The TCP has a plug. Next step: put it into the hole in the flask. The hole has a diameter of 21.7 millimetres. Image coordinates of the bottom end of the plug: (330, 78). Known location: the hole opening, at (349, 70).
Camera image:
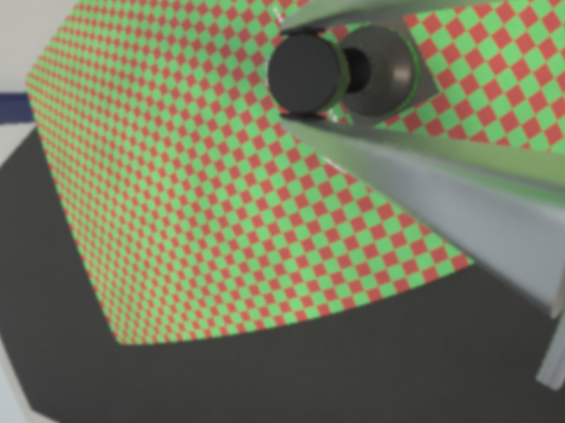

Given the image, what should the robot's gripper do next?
Tilt the plug's rear end 5° toward the bottom of the picture, pivoting on its leading end. Shift the plug 3 mm toward the top of the picture and 2 mm to the near side. Then push it straight in.
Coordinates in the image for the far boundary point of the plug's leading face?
(312, 78)
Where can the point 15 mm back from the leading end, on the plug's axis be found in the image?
(316, 76)
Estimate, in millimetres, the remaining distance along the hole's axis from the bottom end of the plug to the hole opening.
Hard to tell at this size: probably 15 to 35 mm. A closer look would settle it.
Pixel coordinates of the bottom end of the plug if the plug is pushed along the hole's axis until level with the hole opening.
(346, 78)
